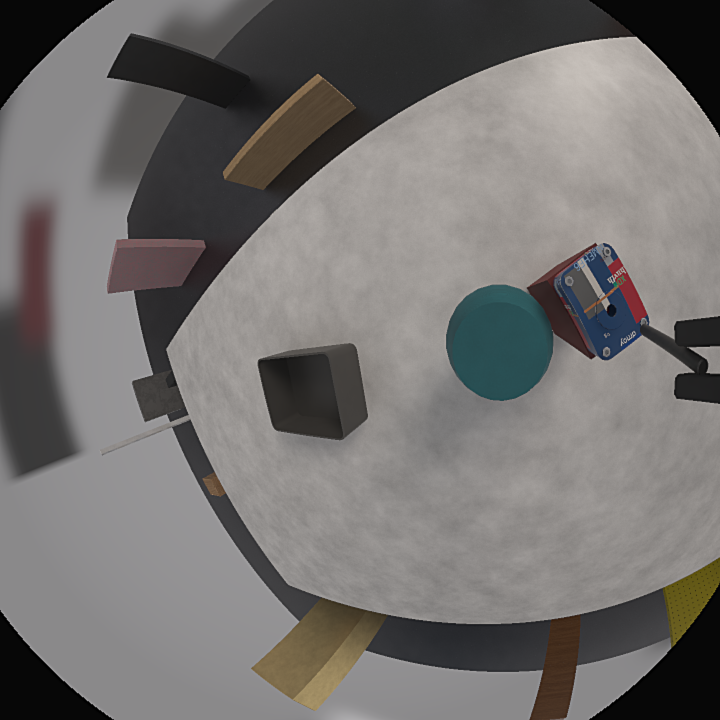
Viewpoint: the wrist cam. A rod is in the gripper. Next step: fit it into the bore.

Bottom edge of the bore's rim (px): (611, 317)
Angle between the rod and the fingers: 40°
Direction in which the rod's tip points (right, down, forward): [0.57, -0.30, 0.77]
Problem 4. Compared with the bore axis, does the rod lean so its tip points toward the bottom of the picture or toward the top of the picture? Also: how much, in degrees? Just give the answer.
Up, 6°
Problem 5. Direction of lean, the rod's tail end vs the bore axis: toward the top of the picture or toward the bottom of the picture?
Down
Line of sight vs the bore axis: 24°
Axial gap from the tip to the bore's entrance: 19.8 mm
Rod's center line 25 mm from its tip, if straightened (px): (669, 337)
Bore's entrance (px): (611, 310)
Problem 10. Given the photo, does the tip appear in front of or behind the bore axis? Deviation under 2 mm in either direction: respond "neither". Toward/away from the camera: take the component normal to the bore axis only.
Behind
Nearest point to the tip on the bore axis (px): (626, 312)
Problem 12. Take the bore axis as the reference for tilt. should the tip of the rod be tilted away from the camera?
no
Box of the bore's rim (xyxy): [606, 304, 616, 317]
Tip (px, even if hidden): (643, 329)
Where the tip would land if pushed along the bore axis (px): (628, 325)
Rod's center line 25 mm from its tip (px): (665, 342)
